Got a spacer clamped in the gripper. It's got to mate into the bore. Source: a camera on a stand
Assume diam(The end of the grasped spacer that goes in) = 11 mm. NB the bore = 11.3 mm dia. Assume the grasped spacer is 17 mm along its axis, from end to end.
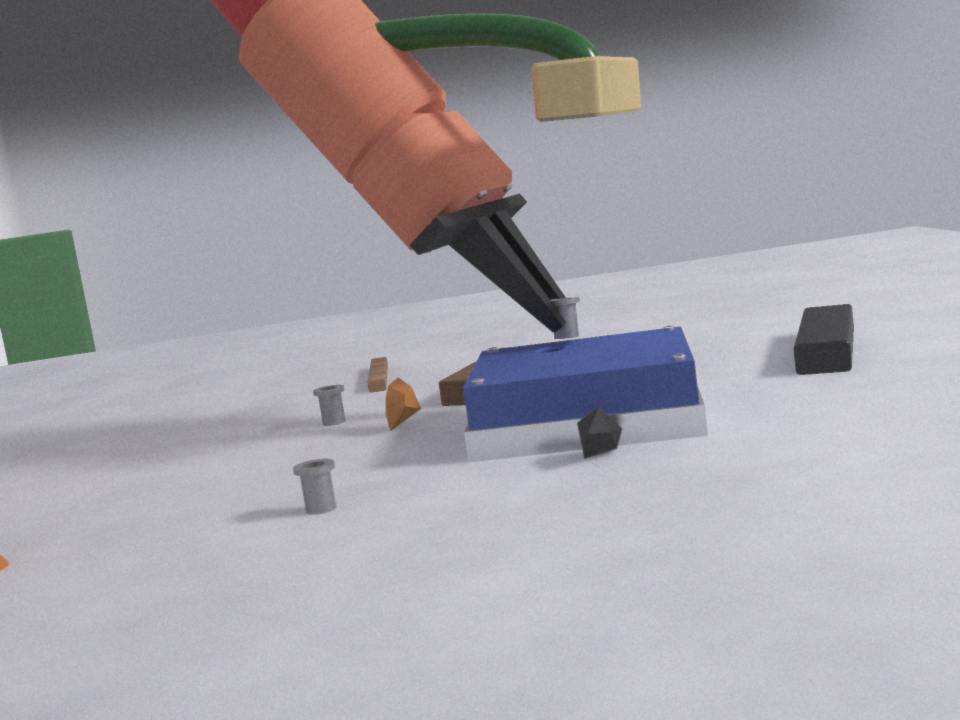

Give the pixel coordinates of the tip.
x=566, y=337

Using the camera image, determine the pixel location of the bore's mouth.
x=550, y=349

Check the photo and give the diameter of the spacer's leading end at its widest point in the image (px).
25 px

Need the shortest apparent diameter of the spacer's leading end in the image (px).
2 px

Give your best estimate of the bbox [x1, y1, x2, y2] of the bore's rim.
[537, 346, 563, 352]

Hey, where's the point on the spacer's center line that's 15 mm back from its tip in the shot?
x=563, y=303

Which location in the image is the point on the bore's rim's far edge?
x=549, y=347

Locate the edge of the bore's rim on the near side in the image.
x=550, y=351

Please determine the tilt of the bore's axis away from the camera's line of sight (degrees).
80°

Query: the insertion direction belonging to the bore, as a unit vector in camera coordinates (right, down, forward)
[0.14, 0.97, 0.18]

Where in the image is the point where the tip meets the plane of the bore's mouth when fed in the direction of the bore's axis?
x=567, y=343

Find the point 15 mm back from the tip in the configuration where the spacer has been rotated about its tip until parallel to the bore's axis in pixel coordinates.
x=562, y=304

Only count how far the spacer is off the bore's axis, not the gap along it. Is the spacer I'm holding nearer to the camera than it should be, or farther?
It's farther than it should be.

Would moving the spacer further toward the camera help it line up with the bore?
Yes

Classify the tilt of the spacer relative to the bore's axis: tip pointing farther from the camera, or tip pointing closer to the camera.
closer

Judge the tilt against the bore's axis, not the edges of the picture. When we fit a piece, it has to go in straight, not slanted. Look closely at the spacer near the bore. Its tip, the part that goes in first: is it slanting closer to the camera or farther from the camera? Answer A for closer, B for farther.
A
